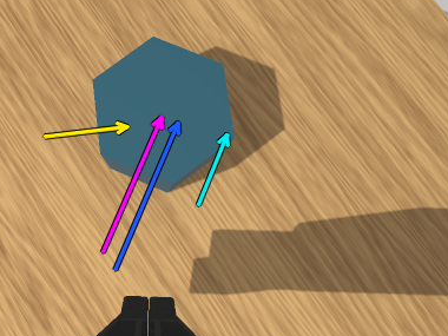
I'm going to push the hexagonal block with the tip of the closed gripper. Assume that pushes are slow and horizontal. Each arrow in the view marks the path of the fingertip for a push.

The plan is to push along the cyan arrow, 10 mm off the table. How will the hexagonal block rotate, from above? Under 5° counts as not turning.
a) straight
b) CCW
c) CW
b
